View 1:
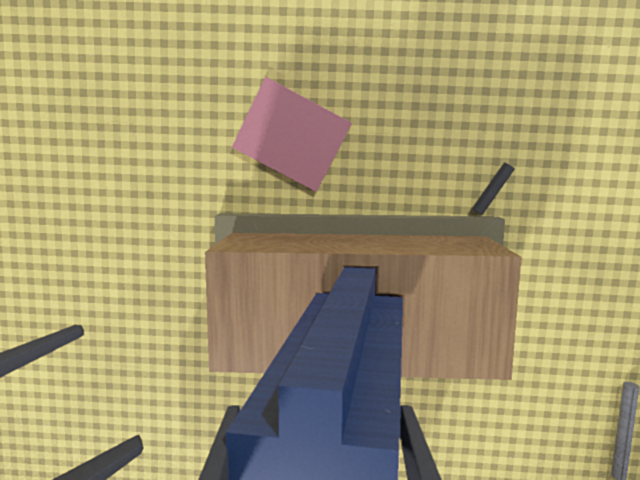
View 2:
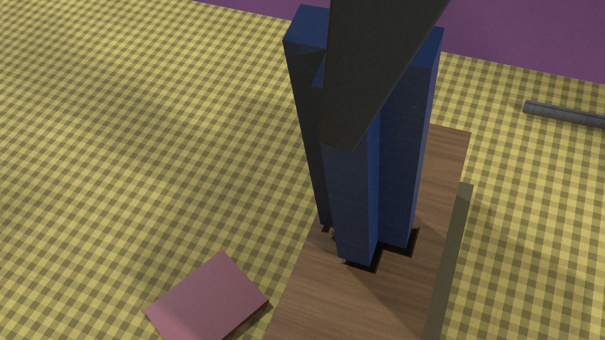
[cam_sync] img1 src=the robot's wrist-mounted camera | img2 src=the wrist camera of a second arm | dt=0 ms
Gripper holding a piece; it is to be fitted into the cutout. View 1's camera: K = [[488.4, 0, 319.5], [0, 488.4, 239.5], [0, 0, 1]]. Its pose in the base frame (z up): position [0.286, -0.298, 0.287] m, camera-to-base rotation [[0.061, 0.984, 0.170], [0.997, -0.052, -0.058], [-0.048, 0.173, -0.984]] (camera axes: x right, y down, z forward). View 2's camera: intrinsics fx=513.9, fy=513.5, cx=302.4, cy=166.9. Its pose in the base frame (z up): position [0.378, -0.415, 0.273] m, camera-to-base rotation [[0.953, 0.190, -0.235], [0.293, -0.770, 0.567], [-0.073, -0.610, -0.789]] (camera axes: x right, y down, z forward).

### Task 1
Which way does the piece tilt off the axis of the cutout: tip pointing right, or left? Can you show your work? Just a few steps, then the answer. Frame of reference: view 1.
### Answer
Tip at (358, 310)
50 mm back along its center line: (345, 353)
If it were straight, that would be at (363, 354)
The difference has a component of 17.6 px left
At about 2.84 px/mm, that's 17.6 / 2.84 = 6.2 mm
Its back end leans asin(6.2 / 50) = 7° that way, so its tip points right
Answer: right
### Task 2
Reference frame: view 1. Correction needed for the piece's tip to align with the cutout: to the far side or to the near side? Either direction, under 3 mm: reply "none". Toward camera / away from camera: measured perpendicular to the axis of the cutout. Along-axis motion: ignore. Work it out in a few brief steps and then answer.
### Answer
View 1: tip at (358, 310), cutout at (359, 309)
View 2: tip at (366, 222), cutout at (370, 229)
Let g be the gap along the axis, d the offset away from view 1's camera, and s the offset to the right in view 1
s ≈ -0.4 mm
In view 1 it looks 0.2 mm out along the axis: 0.31 g + 0.95 d = 0.2
In view 2 it looks 3.0 mm out along the axis: 0.51 g - 0.1 d + 0.85 s = 3.0
Solving: g = 6.2 mm, d = -1.8 mm
Answer: none
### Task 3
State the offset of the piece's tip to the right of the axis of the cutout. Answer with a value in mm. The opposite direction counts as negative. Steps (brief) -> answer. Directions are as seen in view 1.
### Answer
Tip at (358, 310), cutout at (359, 309)
Gap along the axis ≈ 6.1 mm
Pushed straight in, it lands at (358, 306)
Its miss has a component of 0.8 px left
Scale that way ≈ 2.15 px/mm
Offset = 0.8 / 2.15 = 0.4 mm
Answer: -0.4
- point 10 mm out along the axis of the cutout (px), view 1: (360, 316)
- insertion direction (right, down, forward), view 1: [0.05, -0.17, 0.98]
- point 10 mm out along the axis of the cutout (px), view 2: (371, 217)
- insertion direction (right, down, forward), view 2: [0.07, 0.61, 0.79]
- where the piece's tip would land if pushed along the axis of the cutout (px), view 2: (366, 229)
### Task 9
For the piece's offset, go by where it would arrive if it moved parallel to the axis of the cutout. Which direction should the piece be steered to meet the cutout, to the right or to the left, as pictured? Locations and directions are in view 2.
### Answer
It should be steered to the right.
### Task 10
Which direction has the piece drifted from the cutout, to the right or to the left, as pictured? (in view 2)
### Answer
It has drifted to the left.
